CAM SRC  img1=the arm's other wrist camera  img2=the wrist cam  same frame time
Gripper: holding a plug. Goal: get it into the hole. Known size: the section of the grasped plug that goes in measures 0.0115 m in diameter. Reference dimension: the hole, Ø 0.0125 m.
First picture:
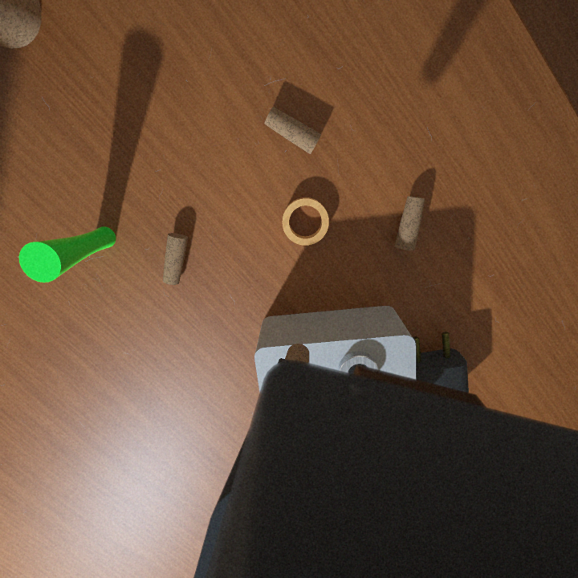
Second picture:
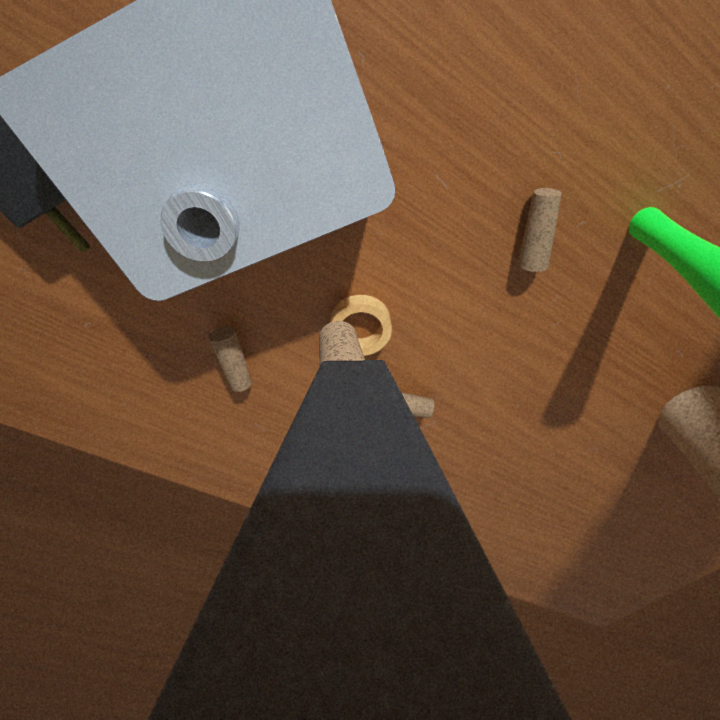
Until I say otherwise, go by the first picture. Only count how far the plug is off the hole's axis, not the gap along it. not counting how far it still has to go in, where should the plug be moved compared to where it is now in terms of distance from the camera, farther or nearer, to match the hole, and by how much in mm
farther, 34.4 mm
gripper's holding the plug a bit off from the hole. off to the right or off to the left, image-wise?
to the left
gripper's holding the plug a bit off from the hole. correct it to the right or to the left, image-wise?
to the right
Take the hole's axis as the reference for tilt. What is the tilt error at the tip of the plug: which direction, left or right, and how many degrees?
Right, 5.6°
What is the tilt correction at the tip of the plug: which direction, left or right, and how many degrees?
Left, 5.6°
